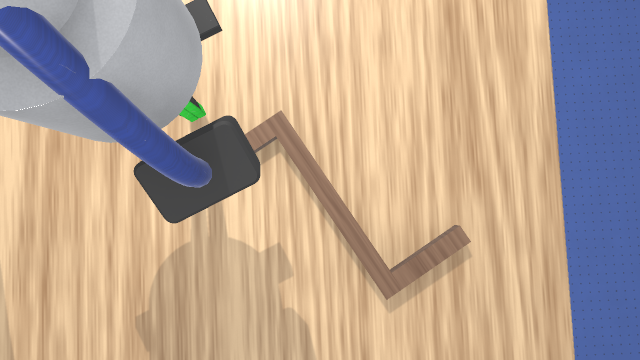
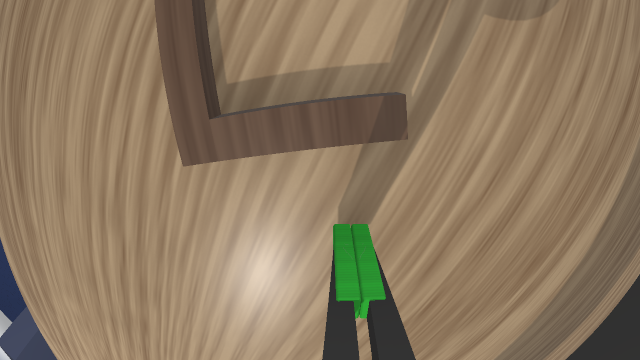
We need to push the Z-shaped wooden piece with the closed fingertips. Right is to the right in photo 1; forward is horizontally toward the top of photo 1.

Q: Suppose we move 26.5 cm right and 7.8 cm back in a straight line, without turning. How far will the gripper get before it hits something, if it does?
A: About 4.0 cm
